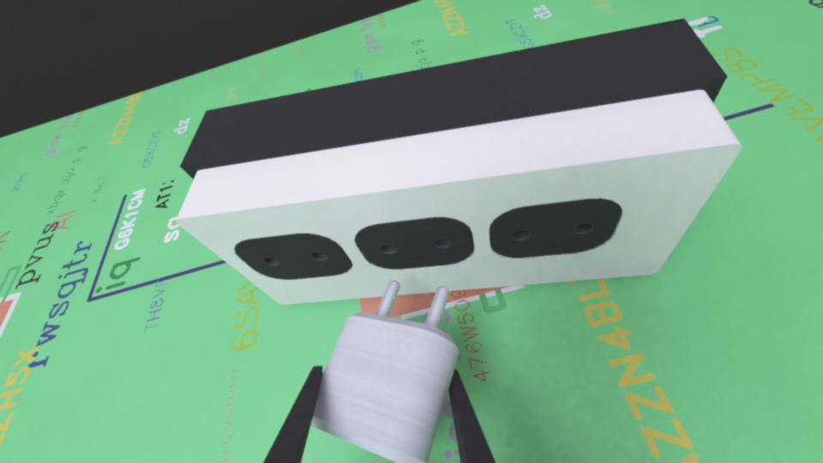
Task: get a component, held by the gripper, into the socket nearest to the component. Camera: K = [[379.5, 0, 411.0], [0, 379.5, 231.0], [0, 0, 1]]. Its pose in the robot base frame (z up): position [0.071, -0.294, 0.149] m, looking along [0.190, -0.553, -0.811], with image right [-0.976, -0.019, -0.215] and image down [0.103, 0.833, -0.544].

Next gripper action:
Swing the component's tail end 18.7° right and 3.0° to the near side, pivoting on its tip. Roll it 13.3° clockwise, as seen from its tail end. Move the component 1.1 mm left and 5.0 mm to the near side. Then push it straight in.

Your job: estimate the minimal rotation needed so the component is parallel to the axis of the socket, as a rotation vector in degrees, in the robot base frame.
[-1, 0, 19]

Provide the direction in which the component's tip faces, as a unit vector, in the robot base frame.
[-0.32, -0.95, -0.02]

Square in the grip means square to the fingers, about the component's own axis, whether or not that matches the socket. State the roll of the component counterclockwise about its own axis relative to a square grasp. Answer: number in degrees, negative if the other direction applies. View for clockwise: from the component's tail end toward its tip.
30.3

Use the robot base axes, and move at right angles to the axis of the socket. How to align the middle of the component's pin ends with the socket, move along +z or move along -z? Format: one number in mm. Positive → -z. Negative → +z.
-5.1

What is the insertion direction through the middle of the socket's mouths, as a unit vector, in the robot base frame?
[0.01, -1.00, 0.00]

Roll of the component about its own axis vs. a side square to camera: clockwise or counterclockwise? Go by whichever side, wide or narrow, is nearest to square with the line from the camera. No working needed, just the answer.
counterclockwise
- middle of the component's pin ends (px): [418, 285]
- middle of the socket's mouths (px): [415, 246]
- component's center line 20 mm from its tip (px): [397, 342]
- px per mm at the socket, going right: 2.9
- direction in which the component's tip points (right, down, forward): [0.33, -0.81, 0.48]
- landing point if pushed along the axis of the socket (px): [418, 254]
